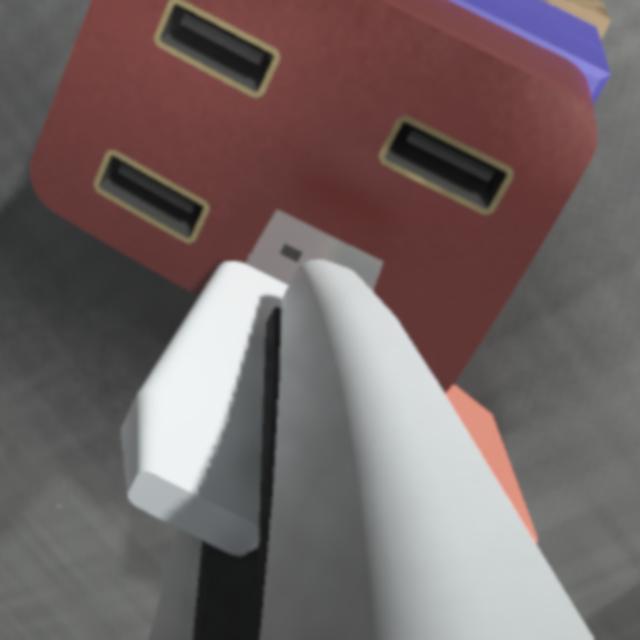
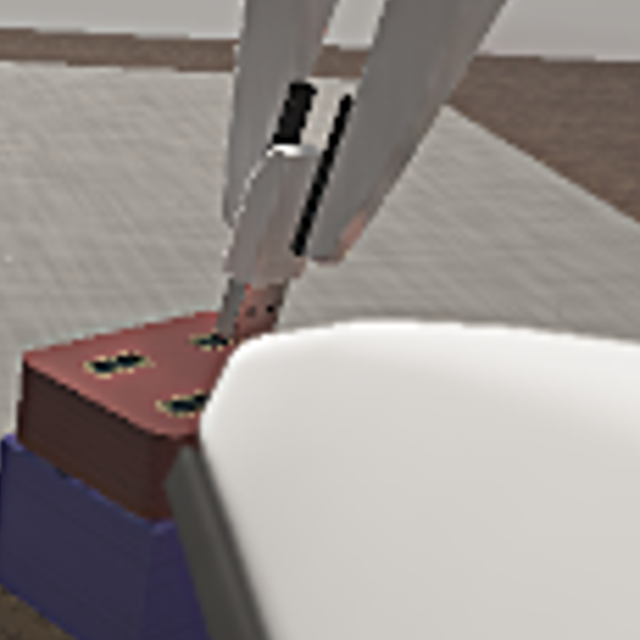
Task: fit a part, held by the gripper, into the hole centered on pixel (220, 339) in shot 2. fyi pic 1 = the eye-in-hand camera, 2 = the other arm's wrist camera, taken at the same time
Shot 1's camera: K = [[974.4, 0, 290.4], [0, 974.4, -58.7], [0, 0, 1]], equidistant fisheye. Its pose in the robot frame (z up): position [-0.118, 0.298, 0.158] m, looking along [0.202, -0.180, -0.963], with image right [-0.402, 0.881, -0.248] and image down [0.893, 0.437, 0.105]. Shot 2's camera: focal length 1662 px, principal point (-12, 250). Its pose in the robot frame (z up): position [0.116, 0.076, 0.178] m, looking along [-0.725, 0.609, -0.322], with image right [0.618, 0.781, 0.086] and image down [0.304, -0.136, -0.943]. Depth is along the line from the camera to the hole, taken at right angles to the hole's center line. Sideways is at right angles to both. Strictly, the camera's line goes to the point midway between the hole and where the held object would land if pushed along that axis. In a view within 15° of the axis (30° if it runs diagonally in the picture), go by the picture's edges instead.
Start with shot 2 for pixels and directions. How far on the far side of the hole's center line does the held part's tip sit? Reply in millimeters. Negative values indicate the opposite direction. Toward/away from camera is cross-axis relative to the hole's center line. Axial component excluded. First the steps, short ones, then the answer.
Shot 2: leading end at (243, 332), hole at (220, 339)
Shot 1: leading end at (321, 250), hole at (446, 165)
Let g be the gap along the axis, d the offset away from shot 2's camera, and s the offset to the right in shot 2
s ≈ 4.0 mm
In shot 2 it looks 1.9 mm out along the axis: 0.93 g + 0.36 d = 1.9
In shot 1 it looks -9.4 mm across the axis (right is positive): 0.87 d + 0.5 s = -9.4
Solving: g = 7.1 mm, d = -13.1 mm
Answer: -13.1
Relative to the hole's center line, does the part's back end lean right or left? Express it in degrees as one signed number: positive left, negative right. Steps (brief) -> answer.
Leading end at (243, 332)
30 mm back along its center line: (289, 184)
If it were straight, that would be at (266, 176)
The difference has a component of 24.3 px right
At about 5.72 px/mm, that's 24.3 / 5.72 = 4.2 mm
Its back end leans asin(4.2 / 30) = 8° that way, so its leading end points left
Answer: -8
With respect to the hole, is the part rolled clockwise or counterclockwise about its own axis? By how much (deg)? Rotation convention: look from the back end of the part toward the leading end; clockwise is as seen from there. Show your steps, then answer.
Across its leading end, its midline runs from (235, 326) to (252, 338)
Matched to the hole, that would run from (235, 326) to (252, 338)
So it's rolled about 0°
Answer: 0°
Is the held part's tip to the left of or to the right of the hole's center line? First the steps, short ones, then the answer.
Leading end at (243, 332), hole at (220, 339)
Gap along the axis ≈ 7.0 mm
Pushed straight in, it lands at (238, 367)
Its miss has a component of 21.6 px right
Scale that way ≈ 5.35 px/mm
Offset = 21.6 / 5.35 = 4.0 mm
Answer: Right
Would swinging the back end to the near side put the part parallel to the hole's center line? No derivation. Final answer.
No
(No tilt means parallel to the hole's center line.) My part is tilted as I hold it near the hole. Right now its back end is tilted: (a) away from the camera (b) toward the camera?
b
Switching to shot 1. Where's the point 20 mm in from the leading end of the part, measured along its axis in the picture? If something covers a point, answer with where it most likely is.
(262, 374)
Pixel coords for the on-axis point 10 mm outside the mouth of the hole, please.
(435, 200)
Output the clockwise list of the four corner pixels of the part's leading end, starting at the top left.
(276, 207), (384, 260), (366, 291), (261, 239)
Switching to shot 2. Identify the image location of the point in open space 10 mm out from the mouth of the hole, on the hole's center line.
(227, 290)
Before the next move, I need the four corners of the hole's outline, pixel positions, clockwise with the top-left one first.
(189, 340), (233, 329), (251, 337), (207, 348)
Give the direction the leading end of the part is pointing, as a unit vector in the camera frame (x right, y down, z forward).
[-0.21, 0.89, 0.41]
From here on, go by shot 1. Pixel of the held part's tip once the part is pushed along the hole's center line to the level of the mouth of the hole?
(336, 224)
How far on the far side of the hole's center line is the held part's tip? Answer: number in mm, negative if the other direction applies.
11.1
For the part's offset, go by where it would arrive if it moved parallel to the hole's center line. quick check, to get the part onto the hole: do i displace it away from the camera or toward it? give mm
toward the camera, 11.1 mm
